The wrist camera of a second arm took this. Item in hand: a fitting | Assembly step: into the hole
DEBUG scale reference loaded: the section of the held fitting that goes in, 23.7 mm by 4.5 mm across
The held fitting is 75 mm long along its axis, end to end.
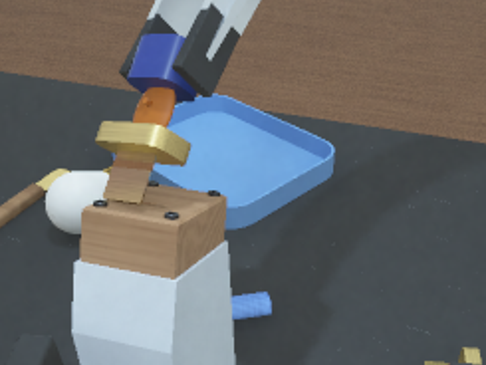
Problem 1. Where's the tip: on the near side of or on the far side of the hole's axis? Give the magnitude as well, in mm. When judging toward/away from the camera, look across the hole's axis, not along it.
Can't tell exactly from this view: somewhere between 19.0 mm to the near side and 4.0 mm to the near side. I'd look again from closer, or from another side.
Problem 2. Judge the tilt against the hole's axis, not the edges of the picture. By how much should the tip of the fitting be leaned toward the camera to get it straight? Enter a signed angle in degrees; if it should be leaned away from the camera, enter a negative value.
-23°
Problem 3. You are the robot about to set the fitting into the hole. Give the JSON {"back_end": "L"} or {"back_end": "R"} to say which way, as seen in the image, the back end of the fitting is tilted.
{"back_end": "R"}
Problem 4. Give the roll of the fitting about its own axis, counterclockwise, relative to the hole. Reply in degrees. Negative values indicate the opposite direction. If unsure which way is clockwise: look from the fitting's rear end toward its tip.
-20
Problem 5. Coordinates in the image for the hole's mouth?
(145, 203)
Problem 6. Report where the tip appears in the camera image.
(124, 202)
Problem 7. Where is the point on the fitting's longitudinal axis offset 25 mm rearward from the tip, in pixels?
(141, 148)
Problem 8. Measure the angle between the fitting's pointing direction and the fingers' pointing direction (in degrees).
10
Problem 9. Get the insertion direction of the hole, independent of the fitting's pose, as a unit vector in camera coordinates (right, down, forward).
[-0.10, 0.97, 0.21]
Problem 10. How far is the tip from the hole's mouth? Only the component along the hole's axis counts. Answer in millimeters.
1.9 mm
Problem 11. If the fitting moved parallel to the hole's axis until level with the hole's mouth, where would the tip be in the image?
(124, 206)
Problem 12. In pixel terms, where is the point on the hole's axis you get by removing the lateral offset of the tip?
(145, 199)
